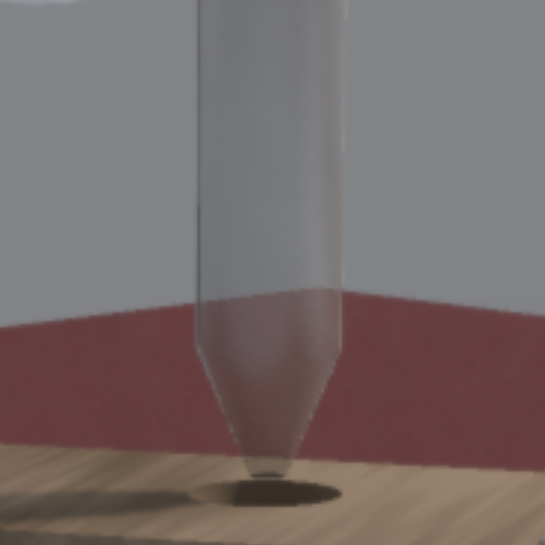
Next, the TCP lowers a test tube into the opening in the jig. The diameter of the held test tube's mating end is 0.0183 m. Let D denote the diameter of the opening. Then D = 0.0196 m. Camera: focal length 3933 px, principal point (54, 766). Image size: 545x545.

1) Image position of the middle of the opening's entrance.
(265, 493)
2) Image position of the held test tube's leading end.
(268, 476)
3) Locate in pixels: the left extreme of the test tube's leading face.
(250, 476)
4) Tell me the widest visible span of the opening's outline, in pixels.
153
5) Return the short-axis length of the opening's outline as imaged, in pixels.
27
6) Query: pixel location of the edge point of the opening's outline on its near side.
(265, 507)
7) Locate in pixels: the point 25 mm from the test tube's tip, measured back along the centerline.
(269, 279)
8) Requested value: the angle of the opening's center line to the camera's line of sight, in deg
79.8
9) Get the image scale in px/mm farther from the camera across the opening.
1.4
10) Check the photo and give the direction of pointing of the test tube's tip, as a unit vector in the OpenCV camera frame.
[0.01, 0.97, 0.24]
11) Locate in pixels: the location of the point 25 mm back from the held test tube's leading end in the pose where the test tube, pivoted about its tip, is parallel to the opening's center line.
(269, 279)
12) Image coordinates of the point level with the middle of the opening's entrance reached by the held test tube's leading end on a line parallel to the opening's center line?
(268, 493)
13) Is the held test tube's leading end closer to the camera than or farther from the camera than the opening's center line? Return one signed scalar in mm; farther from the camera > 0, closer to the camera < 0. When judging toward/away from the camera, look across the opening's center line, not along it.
-0.2
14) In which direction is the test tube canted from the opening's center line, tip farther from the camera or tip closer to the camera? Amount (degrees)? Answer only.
0.0 deg
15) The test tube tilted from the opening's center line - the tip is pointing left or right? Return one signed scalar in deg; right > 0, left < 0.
-0.1
